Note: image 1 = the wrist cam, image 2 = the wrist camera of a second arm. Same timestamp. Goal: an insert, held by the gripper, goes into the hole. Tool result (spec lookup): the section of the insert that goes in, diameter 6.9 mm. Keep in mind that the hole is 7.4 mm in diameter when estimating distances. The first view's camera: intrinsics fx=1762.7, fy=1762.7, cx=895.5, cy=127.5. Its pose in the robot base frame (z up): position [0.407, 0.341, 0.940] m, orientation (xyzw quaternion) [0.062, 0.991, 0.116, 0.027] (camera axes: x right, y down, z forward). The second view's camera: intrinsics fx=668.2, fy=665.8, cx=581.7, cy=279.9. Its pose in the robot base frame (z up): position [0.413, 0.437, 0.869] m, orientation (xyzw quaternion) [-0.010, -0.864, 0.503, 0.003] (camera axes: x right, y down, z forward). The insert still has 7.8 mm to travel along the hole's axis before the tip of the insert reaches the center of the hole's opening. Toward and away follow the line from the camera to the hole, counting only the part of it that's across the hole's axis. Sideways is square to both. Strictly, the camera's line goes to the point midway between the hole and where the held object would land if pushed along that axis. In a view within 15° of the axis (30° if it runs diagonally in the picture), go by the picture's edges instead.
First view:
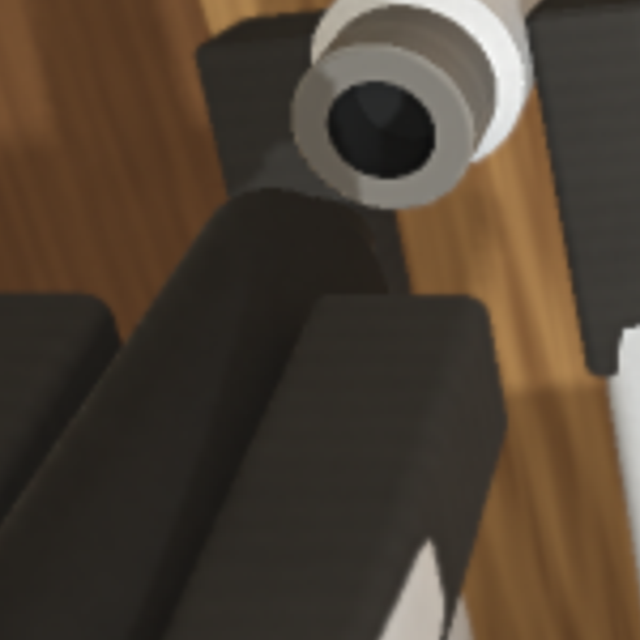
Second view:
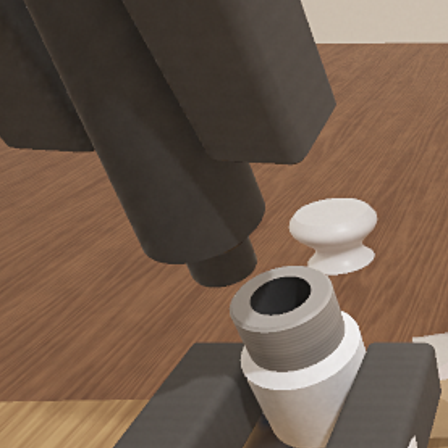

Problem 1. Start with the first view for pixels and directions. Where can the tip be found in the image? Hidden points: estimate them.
[324, 242]
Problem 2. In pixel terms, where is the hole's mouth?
[381, 130]
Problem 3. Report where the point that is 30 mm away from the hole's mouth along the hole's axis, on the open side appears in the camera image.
[222, 374]
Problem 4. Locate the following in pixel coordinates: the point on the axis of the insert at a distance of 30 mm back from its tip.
[146, 531]
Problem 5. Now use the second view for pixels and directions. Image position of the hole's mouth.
[280, 295]
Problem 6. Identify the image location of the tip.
[225, 268]
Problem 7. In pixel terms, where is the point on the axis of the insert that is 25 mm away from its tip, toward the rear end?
[133, 55]
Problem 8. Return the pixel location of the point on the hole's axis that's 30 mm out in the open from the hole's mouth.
[188, 68]
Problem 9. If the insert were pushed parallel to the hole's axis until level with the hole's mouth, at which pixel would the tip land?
[248, 317]
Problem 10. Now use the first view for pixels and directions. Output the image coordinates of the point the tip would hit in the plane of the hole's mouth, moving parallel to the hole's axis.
[359, 187]
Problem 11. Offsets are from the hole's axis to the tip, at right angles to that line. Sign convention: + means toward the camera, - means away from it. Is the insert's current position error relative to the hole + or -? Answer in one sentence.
The error is -.
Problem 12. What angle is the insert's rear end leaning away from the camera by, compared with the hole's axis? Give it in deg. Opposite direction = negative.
-1
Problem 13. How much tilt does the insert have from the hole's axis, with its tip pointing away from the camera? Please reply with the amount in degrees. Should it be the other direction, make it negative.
1
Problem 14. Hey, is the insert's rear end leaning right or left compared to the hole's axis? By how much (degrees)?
0°
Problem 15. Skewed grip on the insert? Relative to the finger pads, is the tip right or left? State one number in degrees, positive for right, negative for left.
-1
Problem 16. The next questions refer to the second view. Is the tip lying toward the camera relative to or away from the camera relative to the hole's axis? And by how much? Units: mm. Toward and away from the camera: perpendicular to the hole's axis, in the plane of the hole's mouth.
toward, 2.0 mm
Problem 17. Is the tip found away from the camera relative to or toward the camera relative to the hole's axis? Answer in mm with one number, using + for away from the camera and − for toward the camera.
-2.0
